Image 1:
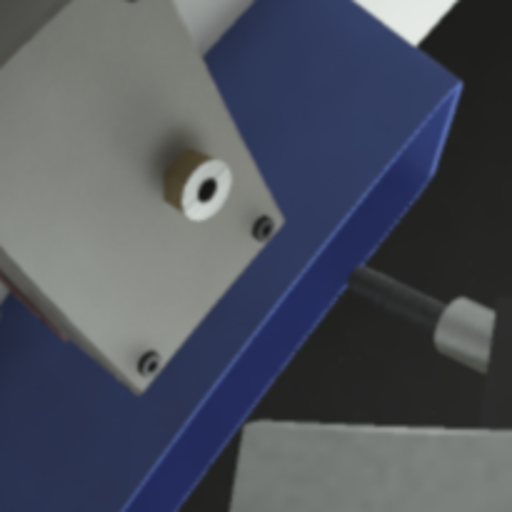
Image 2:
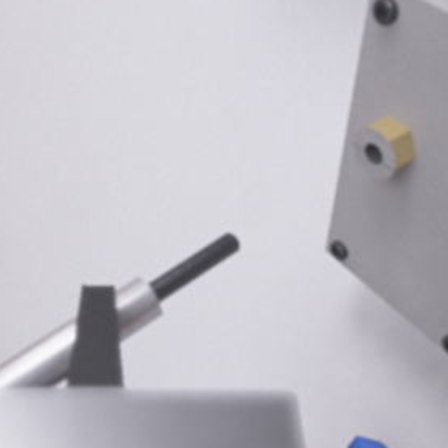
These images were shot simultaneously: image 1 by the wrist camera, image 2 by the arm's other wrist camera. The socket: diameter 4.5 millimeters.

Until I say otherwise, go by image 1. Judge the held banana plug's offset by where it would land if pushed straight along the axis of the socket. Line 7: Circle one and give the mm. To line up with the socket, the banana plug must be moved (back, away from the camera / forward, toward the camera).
Back, away from the camera, 2 mm
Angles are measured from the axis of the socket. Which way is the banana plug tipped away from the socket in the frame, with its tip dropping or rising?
dropping
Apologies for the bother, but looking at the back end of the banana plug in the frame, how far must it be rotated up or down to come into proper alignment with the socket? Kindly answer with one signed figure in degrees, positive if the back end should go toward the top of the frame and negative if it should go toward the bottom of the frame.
-3°
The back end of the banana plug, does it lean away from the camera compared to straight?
No
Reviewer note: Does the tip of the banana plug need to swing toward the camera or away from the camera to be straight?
The tip needs to swing 7° toward the camera.
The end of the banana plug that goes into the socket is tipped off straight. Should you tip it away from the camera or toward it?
toward
